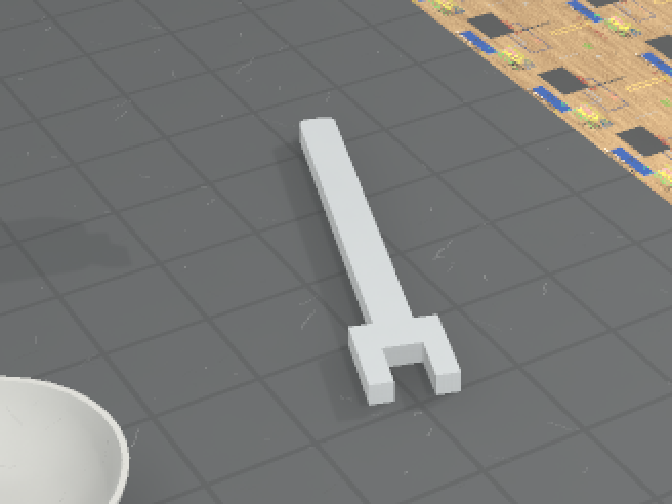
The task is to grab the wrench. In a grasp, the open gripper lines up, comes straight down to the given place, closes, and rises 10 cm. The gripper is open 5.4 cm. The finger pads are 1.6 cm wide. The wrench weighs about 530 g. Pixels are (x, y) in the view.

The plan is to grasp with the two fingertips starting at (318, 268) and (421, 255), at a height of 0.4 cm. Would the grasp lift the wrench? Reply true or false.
true
